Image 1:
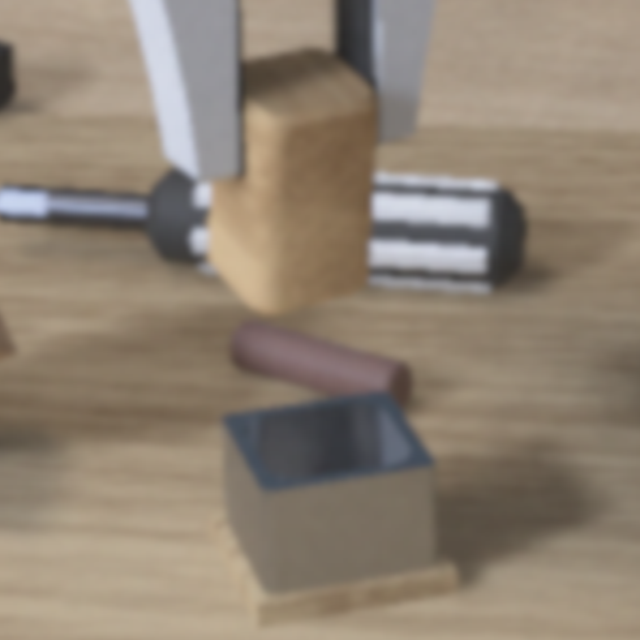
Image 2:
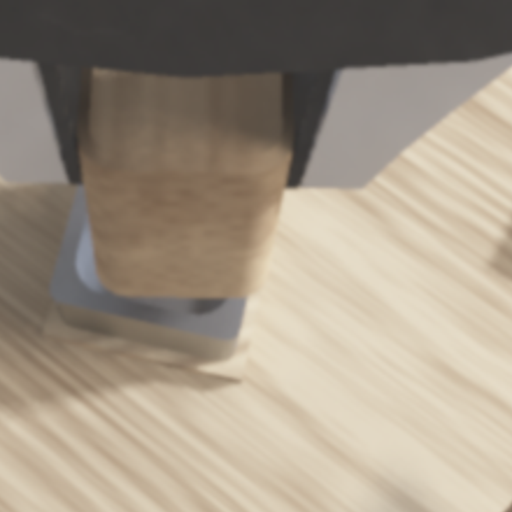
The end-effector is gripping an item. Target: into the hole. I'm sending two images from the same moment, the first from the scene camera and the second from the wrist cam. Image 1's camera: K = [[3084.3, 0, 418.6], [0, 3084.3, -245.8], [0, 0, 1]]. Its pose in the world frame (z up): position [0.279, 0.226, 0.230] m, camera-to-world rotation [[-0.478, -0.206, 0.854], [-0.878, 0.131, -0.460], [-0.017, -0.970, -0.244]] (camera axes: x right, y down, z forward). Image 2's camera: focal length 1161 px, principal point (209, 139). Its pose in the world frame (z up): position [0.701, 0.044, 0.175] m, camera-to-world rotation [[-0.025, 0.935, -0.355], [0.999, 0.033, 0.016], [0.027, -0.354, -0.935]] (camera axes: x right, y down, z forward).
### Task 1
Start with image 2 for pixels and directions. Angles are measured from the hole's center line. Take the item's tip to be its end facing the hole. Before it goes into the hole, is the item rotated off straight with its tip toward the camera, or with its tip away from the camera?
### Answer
It's rotated with its tip toward the camera.
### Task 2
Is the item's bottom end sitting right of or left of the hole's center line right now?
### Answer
Right
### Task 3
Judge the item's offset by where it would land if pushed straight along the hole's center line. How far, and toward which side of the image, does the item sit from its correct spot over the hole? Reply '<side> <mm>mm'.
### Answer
right 2mm
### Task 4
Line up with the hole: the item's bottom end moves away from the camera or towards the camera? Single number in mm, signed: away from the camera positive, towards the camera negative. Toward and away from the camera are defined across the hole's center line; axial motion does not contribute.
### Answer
6
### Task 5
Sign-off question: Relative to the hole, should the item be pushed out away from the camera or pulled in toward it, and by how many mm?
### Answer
Out away from the camera, 6 mm
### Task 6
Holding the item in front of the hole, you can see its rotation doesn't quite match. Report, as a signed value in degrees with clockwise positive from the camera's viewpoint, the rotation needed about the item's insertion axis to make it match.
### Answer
+12.0 degrees
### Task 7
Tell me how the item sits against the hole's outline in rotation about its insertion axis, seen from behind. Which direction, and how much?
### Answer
Counterclockwise, 12.0 degrees
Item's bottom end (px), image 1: (287, 275)
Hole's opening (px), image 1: (326, 439)
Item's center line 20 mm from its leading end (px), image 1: (293, 156)
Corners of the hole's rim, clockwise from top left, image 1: (237, 419), (376, 397), (418, 460), (274, 483)
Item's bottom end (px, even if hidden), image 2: (183, 221)
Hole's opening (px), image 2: (164, 228)
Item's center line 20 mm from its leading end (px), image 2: (185, 137)
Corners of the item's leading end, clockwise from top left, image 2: (112, 154), (256, 158), (258, 292), (104, 289)
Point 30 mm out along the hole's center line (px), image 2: (162, 154)
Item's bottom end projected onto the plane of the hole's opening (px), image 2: (182, 273)
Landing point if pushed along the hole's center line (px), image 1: (292, 427)
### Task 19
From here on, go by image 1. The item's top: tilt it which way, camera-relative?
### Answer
Away from the camera.
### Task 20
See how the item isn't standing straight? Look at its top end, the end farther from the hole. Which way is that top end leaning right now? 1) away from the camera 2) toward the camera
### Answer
2
